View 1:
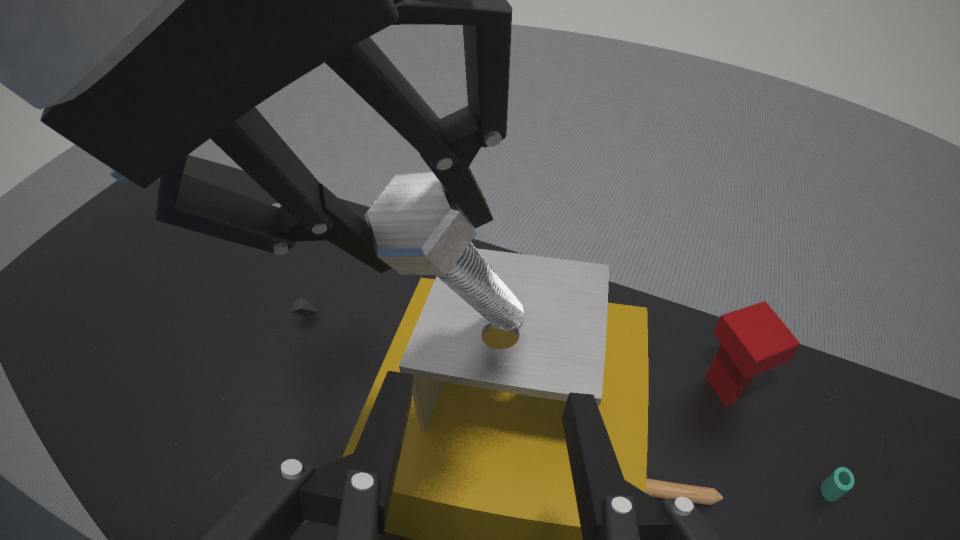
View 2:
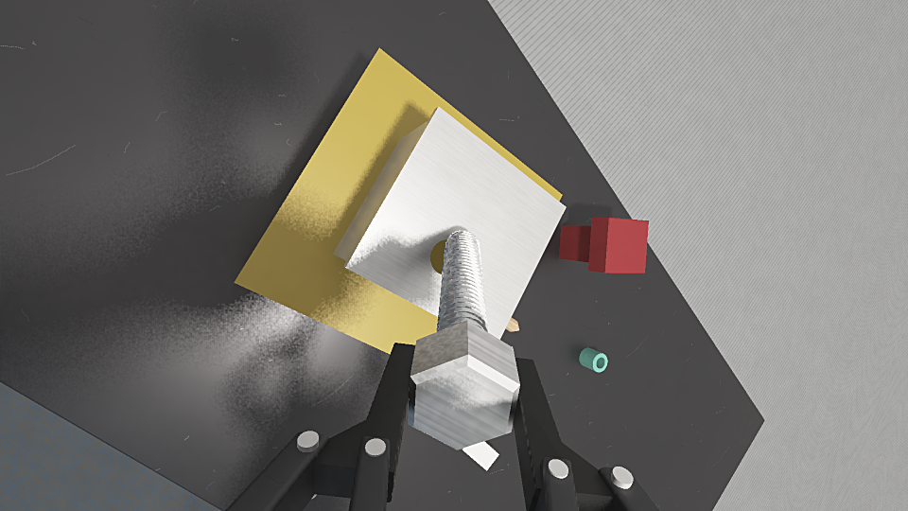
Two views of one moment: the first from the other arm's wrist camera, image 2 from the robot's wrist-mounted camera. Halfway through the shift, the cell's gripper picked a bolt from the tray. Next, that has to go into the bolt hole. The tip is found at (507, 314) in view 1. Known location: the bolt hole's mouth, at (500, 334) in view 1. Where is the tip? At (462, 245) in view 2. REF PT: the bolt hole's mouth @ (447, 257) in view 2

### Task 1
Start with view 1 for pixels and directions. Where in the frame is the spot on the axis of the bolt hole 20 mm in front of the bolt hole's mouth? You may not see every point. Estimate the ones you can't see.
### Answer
(500, 309)
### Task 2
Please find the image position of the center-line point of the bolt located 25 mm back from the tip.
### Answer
(494, 301)
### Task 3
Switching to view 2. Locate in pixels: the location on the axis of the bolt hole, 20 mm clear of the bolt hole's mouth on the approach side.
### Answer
(461, 260)
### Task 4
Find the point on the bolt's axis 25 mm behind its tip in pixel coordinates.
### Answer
(462, 263)
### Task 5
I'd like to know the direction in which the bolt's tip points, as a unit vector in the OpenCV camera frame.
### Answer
[0.02, -0.39, 0.92]
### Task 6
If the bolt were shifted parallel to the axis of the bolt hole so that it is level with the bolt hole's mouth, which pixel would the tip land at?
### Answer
(457, 245)
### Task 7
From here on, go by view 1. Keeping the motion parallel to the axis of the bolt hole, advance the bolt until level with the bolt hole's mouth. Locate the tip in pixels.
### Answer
(506, 322)
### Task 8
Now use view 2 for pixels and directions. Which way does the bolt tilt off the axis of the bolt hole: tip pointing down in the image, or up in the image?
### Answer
Up
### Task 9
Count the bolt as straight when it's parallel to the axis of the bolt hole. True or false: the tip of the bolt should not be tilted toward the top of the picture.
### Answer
True
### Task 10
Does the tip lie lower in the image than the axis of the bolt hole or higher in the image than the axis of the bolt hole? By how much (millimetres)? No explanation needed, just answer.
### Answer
8.2 mm higher
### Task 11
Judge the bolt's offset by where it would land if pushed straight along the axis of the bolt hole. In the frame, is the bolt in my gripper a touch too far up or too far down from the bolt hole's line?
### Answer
up
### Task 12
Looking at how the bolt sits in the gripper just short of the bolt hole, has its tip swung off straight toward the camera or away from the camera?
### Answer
Its tip has swung 22° away from the camera.
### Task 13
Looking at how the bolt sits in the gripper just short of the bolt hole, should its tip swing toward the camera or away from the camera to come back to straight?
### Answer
Its tip should swing 22° toward the camera.
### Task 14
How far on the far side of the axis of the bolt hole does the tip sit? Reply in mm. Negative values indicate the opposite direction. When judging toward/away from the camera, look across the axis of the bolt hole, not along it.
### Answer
+5.3
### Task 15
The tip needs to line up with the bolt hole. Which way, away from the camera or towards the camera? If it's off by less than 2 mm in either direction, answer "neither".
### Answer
Towards
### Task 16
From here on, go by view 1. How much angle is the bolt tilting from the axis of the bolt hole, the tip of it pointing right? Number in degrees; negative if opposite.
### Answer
+15
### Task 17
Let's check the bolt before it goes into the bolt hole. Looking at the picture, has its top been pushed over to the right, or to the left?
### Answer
Left
